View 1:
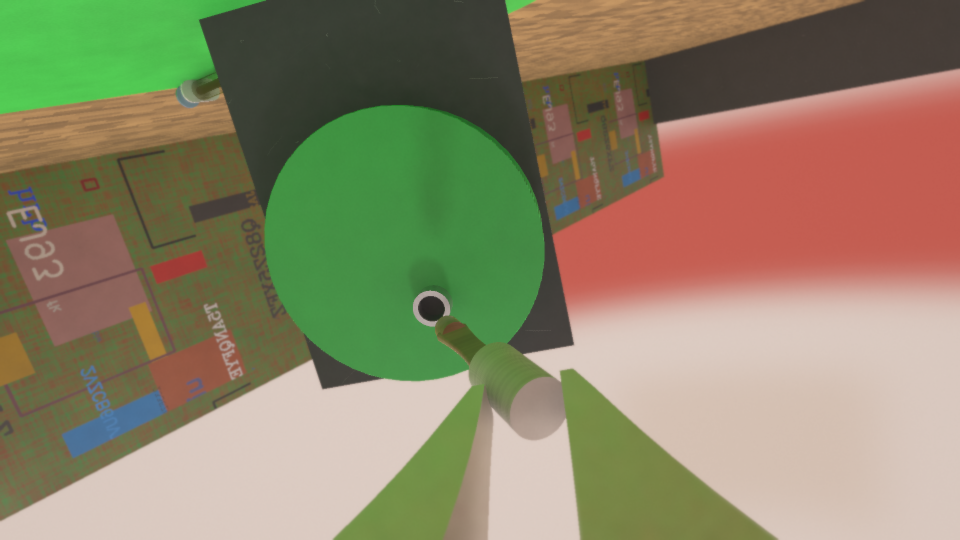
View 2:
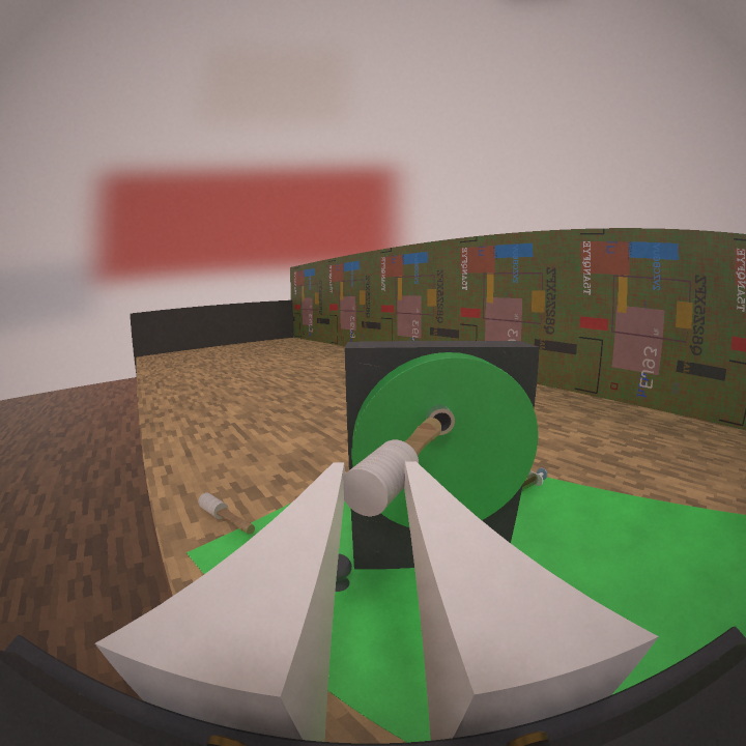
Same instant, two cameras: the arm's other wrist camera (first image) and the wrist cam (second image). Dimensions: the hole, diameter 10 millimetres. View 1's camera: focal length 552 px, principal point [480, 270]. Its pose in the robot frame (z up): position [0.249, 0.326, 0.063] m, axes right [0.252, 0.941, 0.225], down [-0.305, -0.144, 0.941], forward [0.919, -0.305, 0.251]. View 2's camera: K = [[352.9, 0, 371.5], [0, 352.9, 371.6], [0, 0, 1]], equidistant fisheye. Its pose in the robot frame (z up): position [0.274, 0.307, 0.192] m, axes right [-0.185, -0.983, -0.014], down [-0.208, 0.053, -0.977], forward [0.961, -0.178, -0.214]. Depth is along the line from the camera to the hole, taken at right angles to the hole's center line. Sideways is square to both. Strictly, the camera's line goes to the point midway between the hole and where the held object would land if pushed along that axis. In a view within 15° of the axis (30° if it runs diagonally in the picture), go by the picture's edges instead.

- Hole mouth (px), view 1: [431, 308]
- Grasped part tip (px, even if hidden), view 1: [446, 327]
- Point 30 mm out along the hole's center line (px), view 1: [416, 339]
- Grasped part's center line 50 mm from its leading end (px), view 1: [504, 378]
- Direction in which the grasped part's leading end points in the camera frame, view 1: [-0.38, -0.19, 0.90]
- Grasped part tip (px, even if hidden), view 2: [432, 426]
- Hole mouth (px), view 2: [441, 422]
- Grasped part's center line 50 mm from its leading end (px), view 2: [390, 467]
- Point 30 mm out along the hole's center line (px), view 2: [454, 445]
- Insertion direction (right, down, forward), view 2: [-0.01, -0.21, 0.98]
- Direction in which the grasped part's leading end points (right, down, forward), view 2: [0.45, -0.16, 0.88]
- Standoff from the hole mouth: 14.8 mm
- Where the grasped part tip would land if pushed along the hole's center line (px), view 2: [427, 416]
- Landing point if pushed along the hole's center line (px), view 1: [452, 313]

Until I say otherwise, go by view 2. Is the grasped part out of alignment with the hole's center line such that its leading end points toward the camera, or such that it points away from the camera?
Away

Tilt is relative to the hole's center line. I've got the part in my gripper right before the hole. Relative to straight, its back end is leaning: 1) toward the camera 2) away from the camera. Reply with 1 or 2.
1

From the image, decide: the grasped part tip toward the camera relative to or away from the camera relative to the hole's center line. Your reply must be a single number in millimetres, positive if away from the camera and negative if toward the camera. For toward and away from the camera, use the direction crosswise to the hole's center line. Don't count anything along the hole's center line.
-6.5

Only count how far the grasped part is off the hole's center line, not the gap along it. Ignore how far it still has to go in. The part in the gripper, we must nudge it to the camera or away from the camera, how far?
Away from the camera, 6.5 mm.

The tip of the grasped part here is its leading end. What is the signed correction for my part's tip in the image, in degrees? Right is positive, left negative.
-23°

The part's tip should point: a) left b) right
a

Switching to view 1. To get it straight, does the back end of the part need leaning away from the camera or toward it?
Away from the camera

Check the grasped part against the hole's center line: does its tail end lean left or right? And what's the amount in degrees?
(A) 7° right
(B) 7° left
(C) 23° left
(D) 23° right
D
